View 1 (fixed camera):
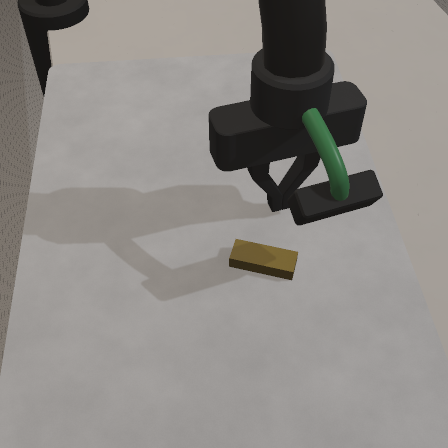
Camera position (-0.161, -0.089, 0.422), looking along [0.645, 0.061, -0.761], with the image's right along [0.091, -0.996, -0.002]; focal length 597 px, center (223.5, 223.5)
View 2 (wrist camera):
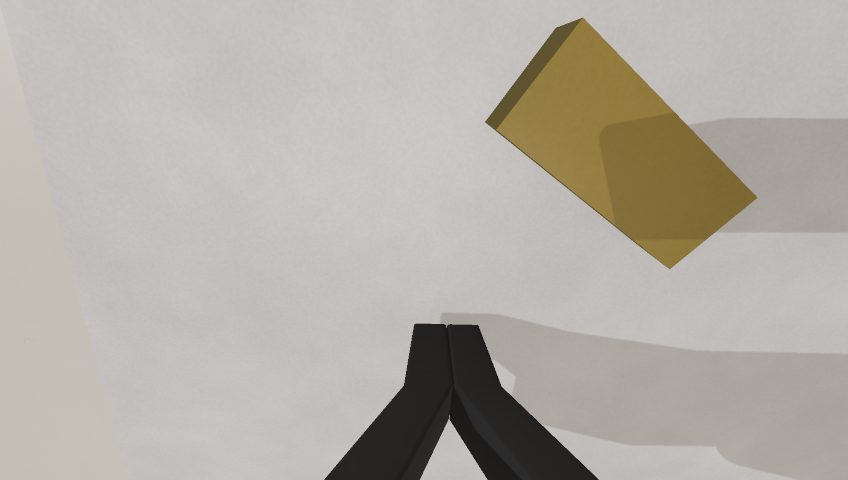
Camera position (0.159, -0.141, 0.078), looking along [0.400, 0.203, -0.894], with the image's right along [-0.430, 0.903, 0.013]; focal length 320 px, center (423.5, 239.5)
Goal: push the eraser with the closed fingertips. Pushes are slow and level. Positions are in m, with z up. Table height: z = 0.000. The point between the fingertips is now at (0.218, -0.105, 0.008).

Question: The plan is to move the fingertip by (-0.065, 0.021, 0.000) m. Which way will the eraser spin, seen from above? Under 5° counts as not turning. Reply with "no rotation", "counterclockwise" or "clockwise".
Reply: counterclockwise

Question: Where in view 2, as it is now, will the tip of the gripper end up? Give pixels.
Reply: (661, 173)

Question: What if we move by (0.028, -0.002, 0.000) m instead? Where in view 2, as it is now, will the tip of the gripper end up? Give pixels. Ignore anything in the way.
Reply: (399, 400)
